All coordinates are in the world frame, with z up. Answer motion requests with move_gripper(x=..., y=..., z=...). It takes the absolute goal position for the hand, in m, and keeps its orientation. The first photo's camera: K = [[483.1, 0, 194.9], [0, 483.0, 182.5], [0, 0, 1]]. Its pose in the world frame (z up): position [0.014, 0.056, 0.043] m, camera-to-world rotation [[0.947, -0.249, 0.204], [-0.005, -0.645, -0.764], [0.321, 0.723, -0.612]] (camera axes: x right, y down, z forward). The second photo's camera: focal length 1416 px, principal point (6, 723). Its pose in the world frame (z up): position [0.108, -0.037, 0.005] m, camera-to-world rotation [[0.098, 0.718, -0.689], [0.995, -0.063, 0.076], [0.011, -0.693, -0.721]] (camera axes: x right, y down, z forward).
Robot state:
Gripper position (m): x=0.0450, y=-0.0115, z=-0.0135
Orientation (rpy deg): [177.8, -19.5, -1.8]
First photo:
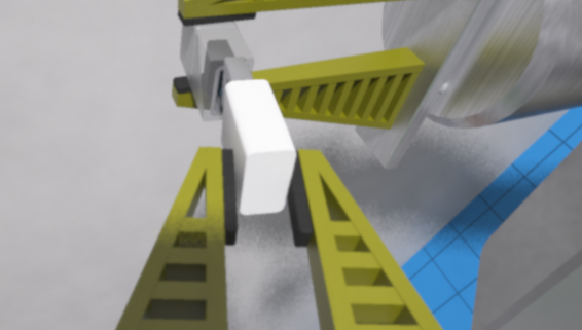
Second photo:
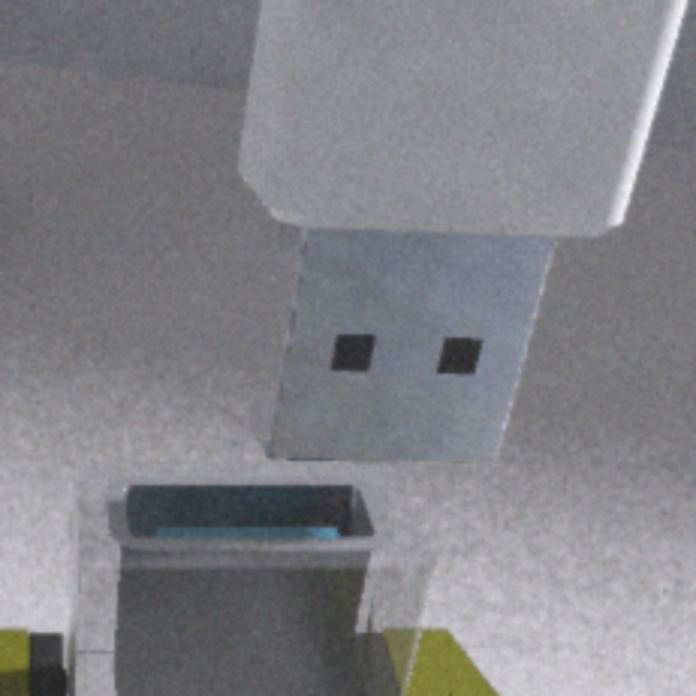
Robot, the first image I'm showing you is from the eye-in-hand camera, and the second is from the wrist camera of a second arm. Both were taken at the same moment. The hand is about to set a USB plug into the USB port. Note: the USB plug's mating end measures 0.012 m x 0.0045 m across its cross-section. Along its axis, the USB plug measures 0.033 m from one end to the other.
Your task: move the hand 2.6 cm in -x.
move_gripper(x=0.0190, y=-0.0115, z=-0.0135)
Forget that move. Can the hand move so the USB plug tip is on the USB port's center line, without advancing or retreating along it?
move_gripper(x=0.0451, y=-0.0176, z=-0.0135)
